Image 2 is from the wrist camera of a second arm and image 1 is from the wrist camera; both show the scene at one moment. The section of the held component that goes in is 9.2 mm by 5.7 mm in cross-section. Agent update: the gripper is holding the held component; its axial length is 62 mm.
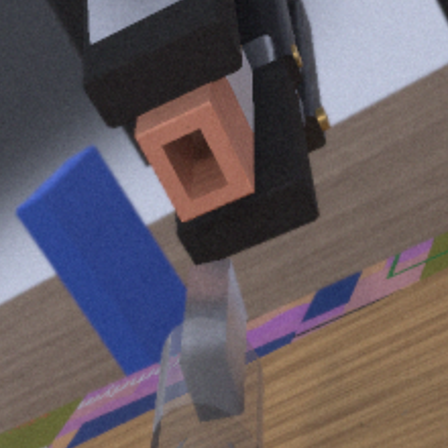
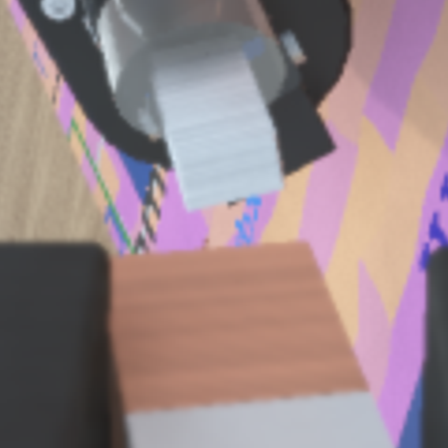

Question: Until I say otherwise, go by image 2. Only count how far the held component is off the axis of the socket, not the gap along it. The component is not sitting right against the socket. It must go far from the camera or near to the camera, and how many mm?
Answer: Near to the camera, by 3 mm.
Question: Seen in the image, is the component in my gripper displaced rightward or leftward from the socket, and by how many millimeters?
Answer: Rightward, 6 mm
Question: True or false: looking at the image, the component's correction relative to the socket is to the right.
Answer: False
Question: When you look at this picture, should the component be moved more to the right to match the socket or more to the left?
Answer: left
